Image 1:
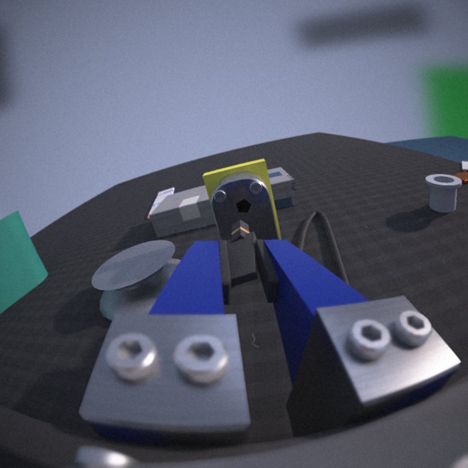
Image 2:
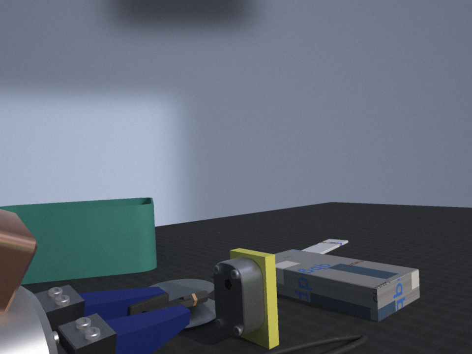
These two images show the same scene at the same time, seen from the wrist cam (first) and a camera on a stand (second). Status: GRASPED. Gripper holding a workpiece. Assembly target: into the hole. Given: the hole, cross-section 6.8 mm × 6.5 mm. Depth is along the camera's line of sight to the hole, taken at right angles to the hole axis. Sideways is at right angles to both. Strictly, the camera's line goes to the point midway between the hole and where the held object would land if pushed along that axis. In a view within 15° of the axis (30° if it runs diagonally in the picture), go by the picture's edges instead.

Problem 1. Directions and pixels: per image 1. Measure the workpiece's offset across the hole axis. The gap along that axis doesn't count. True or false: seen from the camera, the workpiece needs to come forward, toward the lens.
True
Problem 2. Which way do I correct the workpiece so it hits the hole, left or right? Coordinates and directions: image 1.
right
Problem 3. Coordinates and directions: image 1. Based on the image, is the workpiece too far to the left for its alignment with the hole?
Yes
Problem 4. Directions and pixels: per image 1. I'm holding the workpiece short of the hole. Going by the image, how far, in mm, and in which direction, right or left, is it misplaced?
2.1 mm, left
